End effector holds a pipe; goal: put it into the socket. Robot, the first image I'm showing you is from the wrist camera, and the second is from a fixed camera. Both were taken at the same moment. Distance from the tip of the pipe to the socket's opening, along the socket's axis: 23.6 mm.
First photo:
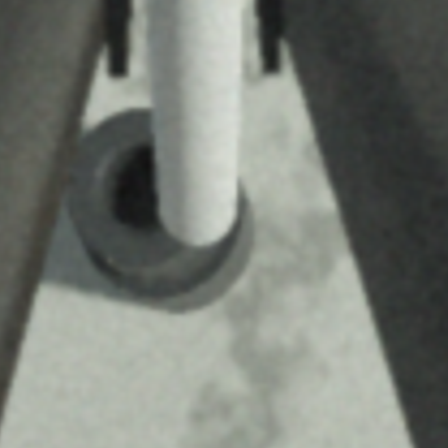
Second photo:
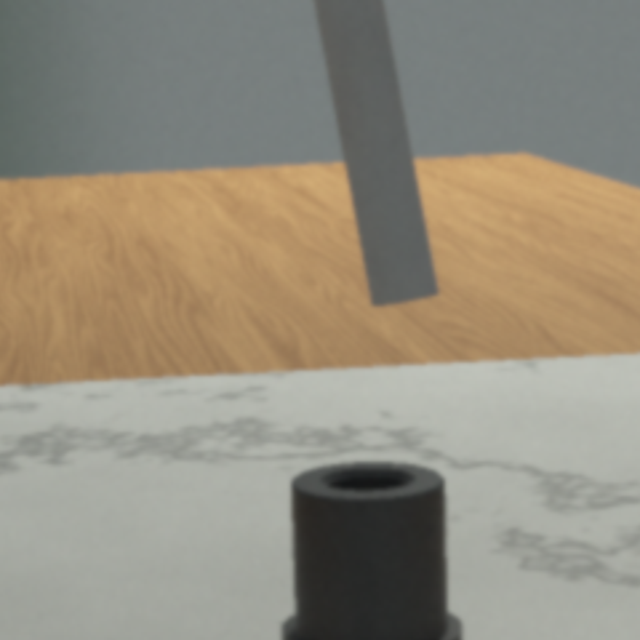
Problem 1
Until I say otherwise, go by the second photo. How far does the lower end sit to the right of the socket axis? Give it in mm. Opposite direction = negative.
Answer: 6
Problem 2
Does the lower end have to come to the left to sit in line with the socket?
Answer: Yes
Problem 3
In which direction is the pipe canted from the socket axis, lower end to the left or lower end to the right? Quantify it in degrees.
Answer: Right, 9.2°
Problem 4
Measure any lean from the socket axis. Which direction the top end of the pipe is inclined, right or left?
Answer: It is inclined to the left.
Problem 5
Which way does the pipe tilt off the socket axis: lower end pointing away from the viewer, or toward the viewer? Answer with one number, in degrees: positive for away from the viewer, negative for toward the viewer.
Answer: -5.7
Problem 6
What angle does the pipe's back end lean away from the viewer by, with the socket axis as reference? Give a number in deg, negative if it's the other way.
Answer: 5.7
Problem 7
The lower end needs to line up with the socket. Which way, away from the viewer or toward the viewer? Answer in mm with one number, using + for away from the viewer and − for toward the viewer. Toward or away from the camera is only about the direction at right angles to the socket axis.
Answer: -11
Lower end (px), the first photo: (197, 205)
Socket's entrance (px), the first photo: (140, 184)
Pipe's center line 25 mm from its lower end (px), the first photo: (196, 138)
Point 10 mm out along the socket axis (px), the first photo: (130, 173)
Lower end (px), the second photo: (405, 300)
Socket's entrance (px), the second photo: (367, 479)
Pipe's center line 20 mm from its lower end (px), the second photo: (379, 163)
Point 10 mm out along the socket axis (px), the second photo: (365, 410)
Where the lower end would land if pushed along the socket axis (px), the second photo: (409, 459)
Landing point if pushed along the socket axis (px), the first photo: (215, 230)
